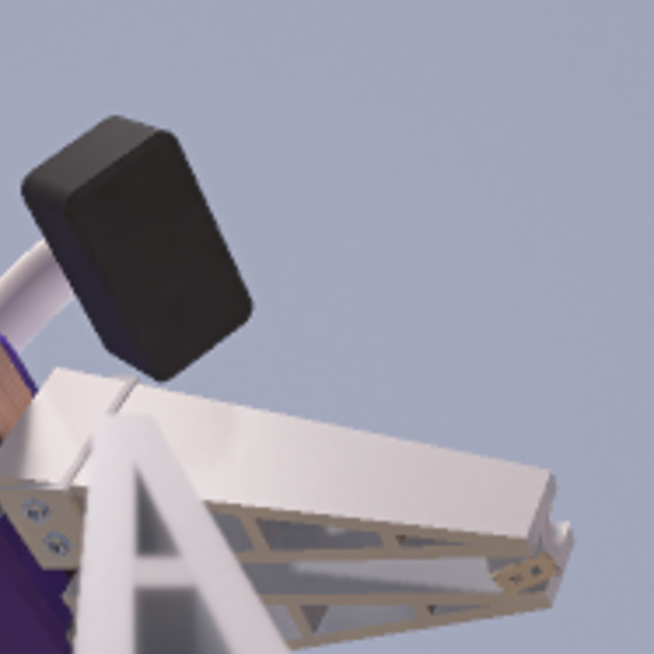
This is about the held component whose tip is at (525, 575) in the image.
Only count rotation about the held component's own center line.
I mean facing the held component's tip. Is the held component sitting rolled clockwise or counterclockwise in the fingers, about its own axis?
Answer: counterclockwise

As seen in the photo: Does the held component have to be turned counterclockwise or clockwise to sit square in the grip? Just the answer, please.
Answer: clockwise
